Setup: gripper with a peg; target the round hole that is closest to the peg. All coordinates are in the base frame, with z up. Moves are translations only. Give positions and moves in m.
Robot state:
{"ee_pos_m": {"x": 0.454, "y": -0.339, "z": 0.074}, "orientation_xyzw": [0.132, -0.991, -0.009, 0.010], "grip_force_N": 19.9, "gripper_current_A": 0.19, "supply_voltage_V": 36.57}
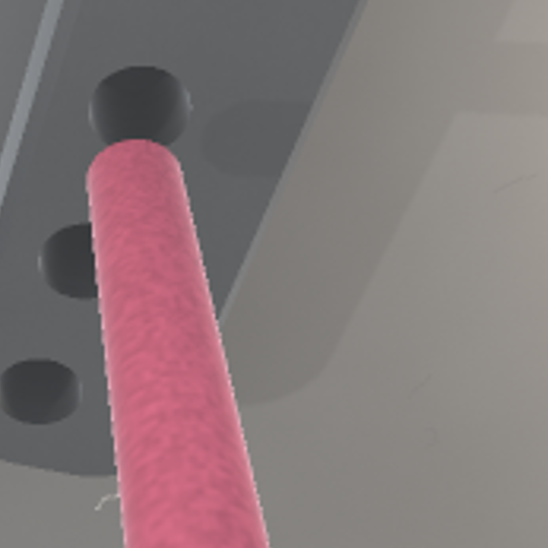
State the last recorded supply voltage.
36.57 V

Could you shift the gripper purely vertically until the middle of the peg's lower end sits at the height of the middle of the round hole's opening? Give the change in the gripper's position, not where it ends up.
{"x": 0.000, "y": 0.000, "z": -0.008}
